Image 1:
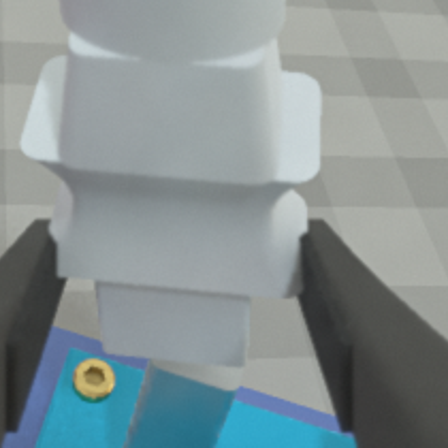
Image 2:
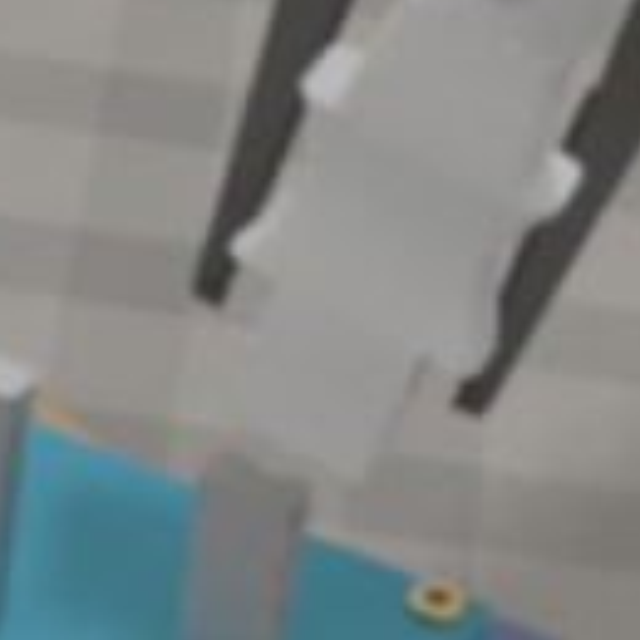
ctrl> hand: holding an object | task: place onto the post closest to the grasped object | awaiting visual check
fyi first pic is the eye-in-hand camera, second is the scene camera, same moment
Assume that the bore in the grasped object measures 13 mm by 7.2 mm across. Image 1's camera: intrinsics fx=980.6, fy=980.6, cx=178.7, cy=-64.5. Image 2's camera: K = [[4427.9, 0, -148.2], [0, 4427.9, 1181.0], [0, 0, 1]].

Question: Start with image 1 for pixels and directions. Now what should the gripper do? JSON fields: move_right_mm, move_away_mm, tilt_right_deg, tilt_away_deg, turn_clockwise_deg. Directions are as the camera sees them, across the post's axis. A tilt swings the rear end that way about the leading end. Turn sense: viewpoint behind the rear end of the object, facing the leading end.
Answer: {"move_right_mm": 3.9, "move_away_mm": 1.3, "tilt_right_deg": 10, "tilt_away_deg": 9, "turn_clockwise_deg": 6}

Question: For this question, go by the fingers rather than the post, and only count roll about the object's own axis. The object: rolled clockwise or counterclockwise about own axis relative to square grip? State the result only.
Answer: Clockwise

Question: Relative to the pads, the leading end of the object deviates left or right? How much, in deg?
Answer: Right, 0.8°
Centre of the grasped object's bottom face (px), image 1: (179,316)
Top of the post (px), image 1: (198,358)
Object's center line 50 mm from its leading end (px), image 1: (171,32)
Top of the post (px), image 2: (256,479)
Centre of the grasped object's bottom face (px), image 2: (304,426)
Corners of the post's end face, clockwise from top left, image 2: (220,445), (318,484), (293,513), (195,473)
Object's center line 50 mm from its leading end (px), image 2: (487,32)
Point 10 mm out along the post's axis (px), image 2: (269,405)
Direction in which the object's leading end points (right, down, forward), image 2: [-0.30, 0.68, 0.67]
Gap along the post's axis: 8.3 mm
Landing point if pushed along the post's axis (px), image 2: (293,487)
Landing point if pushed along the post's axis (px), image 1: (166,355)
